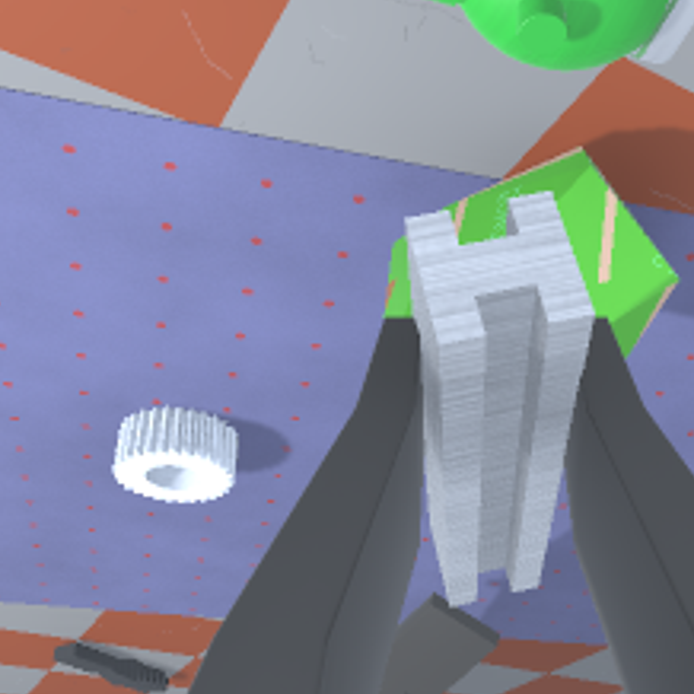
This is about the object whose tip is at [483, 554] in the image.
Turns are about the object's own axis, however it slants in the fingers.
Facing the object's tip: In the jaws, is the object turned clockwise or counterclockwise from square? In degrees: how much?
14° clockwise
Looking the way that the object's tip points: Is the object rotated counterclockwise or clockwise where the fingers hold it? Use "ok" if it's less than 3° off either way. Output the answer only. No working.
counterclockwise
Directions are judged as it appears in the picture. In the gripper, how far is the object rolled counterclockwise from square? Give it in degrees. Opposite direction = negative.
14
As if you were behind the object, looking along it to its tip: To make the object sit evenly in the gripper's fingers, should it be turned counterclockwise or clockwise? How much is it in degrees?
14° clockwise
